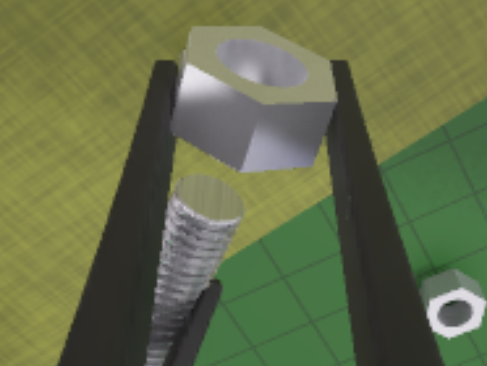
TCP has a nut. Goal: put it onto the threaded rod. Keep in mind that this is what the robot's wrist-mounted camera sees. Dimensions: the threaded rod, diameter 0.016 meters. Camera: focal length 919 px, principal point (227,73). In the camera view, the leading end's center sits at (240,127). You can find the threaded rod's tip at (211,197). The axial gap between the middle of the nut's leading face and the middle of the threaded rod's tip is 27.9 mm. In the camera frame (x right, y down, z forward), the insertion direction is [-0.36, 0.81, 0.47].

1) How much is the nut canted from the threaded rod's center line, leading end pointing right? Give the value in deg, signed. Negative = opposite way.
6
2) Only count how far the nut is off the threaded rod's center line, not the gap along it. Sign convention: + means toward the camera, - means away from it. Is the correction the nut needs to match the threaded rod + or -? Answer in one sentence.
The correction is -.
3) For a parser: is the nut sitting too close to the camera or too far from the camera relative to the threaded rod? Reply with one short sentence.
It is too close to the camera.
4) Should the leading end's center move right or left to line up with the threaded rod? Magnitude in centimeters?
Right, 0.04 cm
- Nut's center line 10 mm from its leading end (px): (256,80)
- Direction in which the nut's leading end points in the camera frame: [-0.26, 0.85, 0.45]
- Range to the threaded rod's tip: 19.3 cm
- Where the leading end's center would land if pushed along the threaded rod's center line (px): (188,241)
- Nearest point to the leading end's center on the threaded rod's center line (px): (261,89)
